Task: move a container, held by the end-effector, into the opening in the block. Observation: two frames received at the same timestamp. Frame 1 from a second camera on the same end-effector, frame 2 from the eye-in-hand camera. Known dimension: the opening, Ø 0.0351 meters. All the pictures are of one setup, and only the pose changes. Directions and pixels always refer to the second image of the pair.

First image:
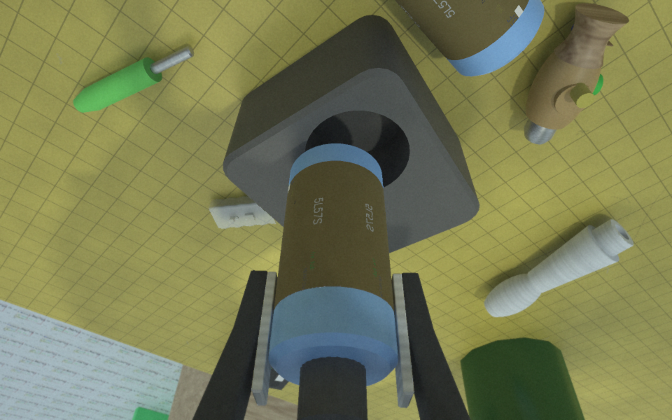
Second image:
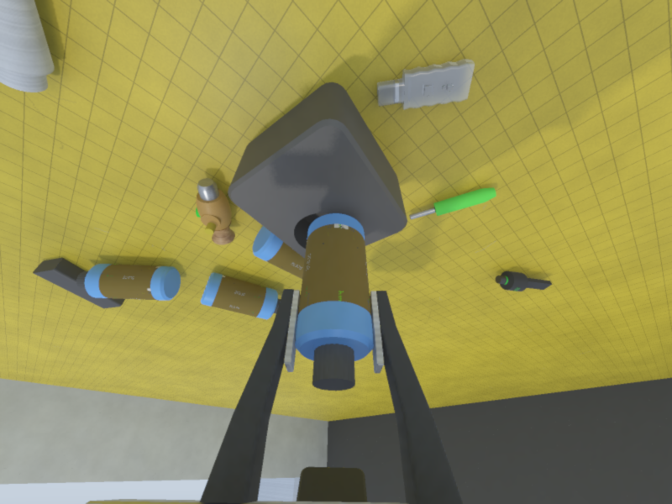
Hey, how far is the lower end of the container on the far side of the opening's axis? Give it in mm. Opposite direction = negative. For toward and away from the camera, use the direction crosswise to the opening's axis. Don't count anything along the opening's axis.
-6.1
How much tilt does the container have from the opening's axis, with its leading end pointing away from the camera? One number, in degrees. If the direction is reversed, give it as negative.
3
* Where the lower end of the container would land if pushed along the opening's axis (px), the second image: (336, 228)

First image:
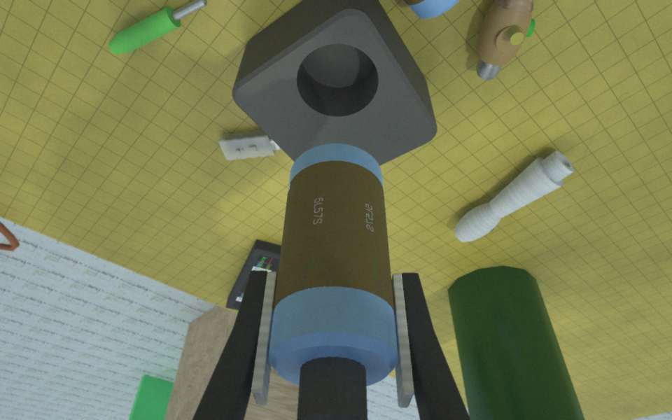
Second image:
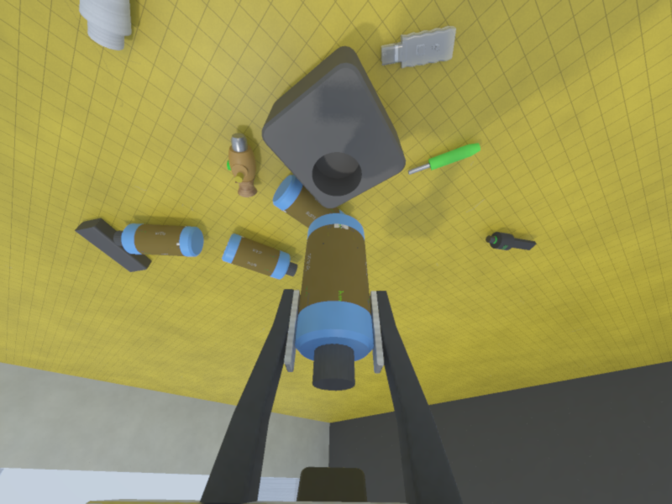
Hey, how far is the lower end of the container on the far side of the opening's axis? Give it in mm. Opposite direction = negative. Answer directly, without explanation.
0.0
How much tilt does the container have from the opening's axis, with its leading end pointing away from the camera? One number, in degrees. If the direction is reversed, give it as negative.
0
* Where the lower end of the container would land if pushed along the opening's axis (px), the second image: (336, 175)

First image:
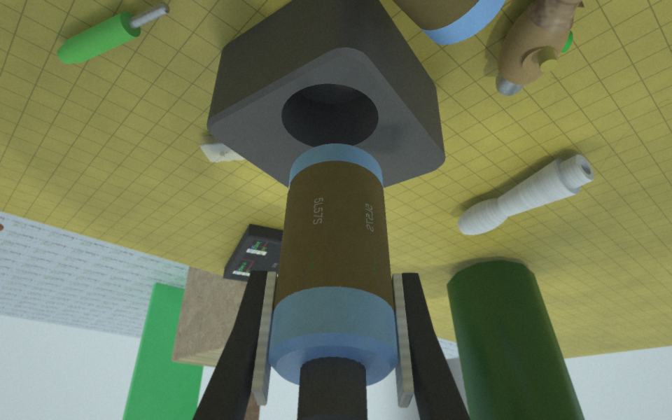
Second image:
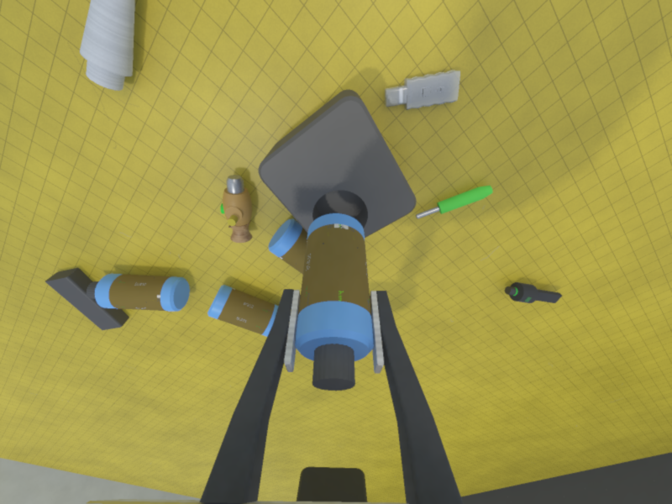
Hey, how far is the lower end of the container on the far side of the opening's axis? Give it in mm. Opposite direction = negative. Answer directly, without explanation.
-2.0
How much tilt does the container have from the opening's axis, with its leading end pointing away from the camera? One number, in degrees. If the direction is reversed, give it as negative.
-13
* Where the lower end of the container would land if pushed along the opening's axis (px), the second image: (336, 213)

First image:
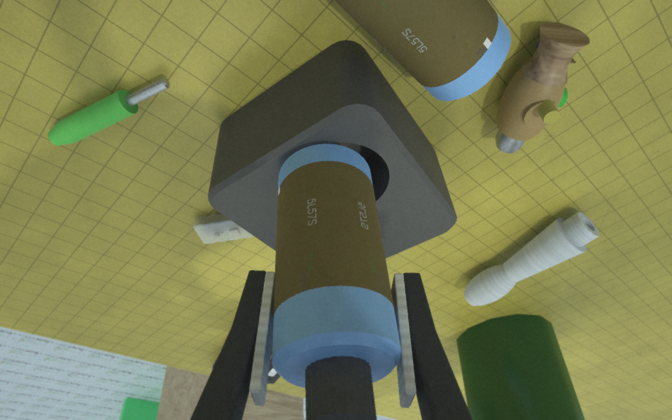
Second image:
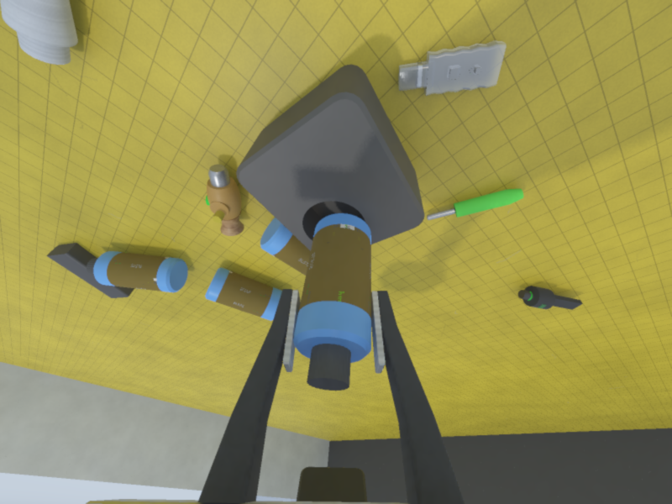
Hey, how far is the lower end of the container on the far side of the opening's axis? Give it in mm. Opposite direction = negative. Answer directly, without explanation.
3.1
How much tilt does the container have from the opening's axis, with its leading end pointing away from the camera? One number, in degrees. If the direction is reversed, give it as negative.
-1
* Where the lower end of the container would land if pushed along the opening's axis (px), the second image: (343, 232)

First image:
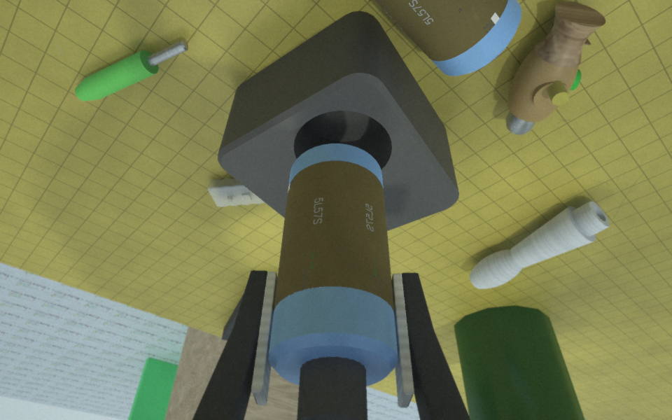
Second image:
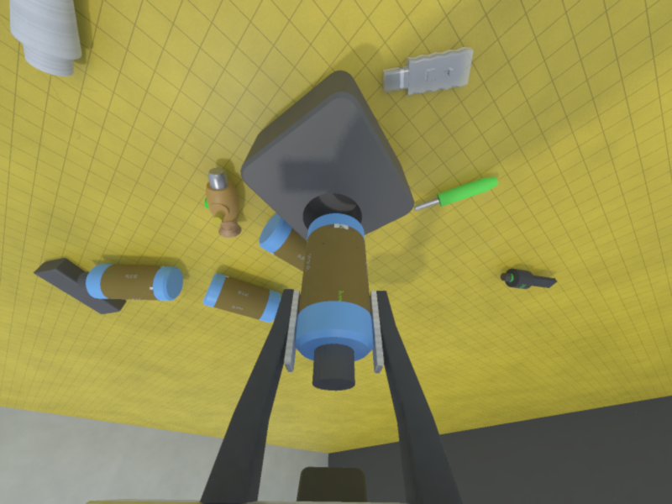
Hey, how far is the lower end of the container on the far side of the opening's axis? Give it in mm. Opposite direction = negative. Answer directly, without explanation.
0.0
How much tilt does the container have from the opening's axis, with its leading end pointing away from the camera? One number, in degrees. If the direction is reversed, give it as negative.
-3
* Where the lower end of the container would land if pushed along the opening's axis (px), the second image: (335, 218)
